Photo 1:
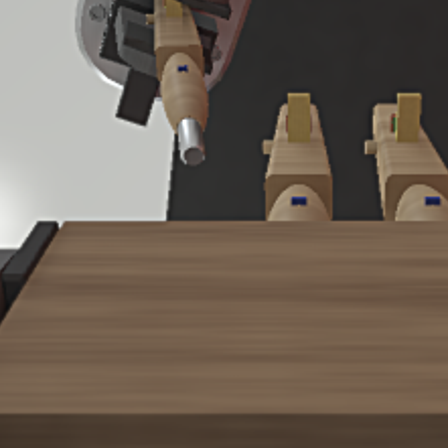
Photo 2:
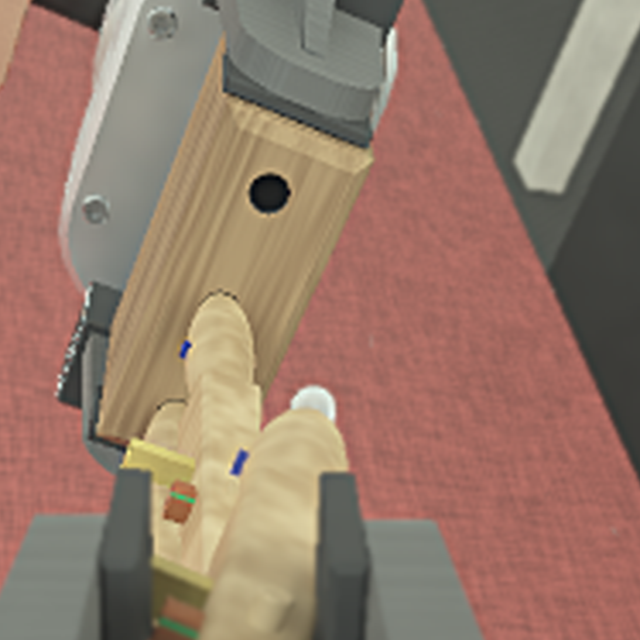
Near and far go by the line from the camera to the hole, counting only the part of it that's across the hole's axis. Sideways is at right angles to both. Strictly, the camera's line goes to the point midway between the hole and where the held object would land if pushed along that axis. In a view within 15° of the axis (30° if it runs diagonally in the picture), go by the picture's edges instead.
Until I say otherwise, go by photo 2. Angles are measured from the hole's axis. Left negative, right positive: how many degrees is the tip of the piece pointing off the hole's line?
5.8°
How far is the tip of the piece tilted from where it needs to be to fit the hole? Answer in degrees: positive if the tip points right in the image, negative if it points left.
+5.8°
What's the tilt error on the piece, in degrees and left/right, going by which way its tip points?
5.8° right
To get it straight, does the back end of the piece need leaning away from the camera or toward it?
Away from the camera
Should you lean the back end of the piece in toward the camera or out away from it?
away
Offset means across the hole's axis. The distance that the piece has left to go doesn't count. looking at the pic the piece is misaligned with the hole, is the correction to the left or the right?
to the left
